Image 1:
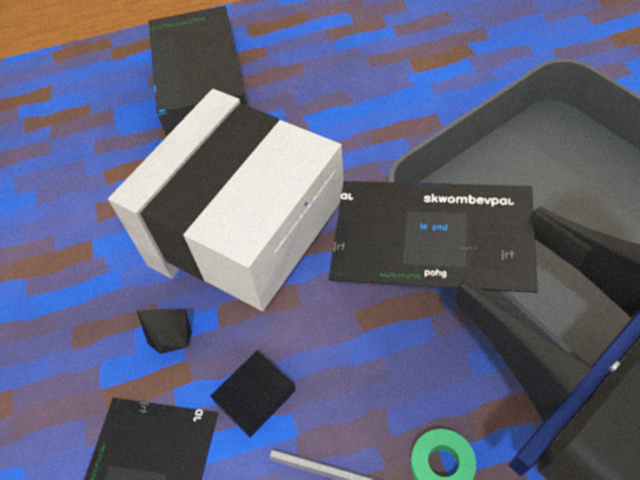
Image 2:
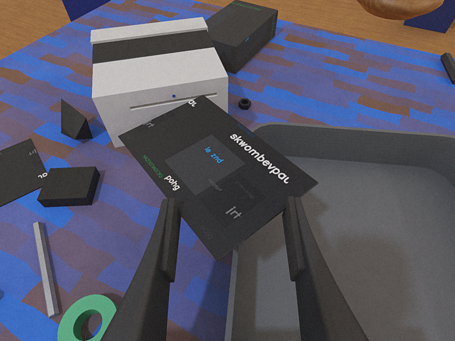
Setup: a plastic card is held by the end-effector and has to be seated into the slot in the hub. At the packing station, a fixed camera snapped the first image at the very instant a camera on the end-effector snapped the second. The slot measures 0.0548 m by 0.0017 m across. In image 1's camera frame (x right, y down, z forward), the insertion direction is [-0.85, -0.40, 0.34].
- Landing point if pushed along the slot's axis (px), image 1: (294, 209)
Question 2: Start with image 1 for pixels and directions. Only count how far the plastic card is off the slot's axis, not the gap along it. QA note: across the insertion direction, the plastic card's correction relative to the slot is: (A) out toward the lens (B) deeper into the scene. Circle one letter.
B
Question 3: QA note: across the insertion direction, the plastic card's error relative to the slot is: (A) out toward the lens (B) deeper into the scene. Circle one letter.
A
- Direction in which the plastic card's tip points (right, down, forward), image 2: [-0.62, -0.58, 0.53]
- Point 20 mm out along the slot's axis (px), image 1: (342, 224)
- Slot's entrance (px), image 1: (306, 208)
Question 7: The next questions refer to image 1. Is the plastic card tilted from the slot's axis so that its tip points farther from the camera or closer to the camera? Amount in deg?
Closer, 9°
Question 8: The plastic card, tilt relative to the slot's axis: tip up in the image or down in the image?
Down
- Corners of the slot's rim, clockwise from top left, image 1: (334, 170), (334, 172), (276, 250), (275, 248)
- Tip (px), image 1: (336, 228)
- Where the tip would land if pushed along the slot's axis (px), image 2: (158, 90)
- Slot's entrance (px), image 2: (174, 101)
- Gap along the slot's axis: 22.3 mm
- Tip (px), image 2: (163, 114)
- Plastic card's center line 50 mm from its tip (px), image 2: (217, 166)
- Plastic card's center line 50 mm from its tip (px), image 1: (448, 232)
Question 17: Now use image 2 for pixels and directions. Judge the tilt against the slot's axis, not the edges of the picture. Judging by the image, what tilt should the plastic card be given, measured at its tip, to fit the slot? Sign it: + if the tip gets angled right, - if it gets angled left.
23°
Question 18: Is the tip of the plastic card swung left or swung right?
It's swung left.
